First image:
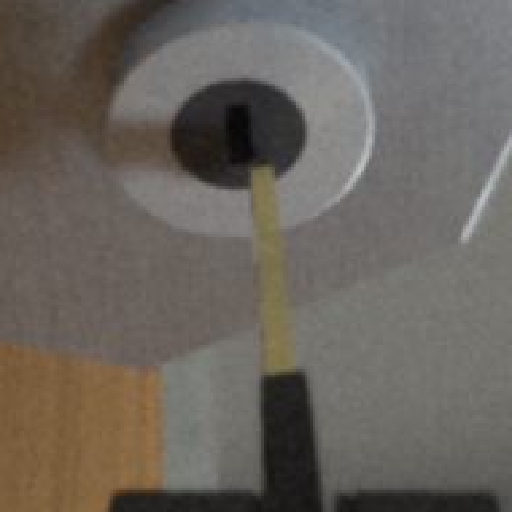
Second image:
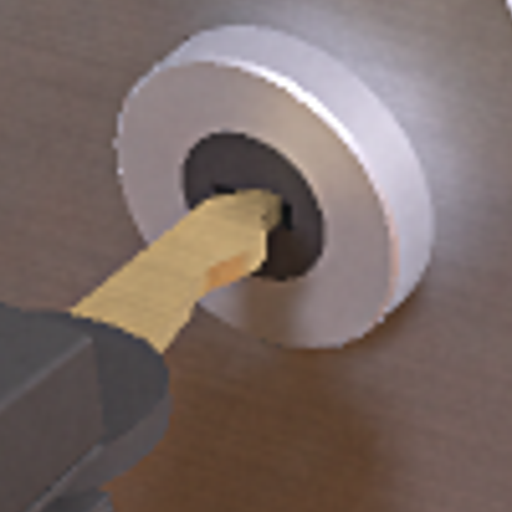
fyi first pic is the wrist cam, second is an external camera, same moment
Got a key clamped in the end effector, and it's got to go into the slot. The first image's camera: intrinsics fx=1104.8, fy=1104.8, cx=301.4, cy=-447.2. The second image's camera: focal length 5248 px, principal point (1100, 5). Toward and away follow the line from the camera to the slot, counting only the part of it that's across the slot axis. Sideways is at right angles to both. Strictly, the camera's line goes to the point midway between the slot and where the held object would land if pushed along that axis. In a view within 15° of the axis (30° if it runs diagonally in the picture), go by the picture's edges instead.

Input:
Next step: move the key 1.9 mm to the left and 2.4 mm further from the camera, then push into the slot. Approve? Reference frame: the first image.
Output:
No. That move goes the wrong way. Swing the key's rear end 4 degrees to the left, pivoting on its tip. Roll it 3 degrees anticlockwise, as seen from its rear end. Shift the key 1.9 mm to the left and 2.4 mm nearer to the camera. Then push it straight in.
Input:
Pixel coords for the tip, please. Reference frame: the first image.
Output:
(259, 168)
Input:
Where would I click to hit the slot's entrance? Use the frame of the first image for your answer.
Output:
(238, 135)
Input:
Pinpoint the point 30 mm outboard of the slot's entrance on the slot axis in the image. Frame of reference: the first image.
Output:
(235, 496)
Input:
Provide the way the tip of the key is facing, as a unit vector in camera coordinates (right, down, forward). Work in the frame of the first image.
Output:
[-0.11, -0.31, 0.94]
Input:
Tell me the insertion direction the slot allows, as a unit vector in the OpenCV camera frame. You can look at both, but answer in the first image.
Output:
[-0.05, -0.28, 0.96]
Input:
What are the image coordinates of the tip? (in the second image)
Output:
(268, 204)
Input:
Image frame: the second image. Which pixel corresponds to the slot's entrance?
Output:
(253, 206)
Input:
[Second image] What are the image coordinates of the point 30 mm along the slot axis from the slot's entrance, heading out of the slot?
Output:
(4, 423)
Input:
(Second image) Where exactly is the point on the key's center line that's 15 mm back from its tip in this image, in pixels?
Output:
(152, 300)
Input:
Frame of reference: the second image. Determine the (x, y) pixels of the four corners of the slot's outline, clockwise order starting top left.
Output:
(212, 182), (291, 203), (294, 230), (216, 209)
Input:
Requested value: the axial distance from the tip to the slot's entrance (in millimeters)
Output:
1.4
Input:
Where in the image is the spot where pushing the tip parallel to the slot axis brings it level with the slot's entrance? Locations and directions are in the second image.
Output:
(279, 194)
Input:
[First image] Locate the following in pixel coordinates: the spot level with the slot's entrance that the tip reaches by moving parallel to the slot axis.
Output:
(259, 155)
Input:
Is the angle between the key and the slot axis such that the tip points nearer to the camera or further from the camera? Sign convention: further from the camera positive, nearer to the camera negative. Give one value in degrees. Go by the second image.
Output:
+4
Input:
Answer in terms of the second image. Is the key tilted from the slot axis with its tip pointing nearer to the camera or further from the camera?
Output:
further
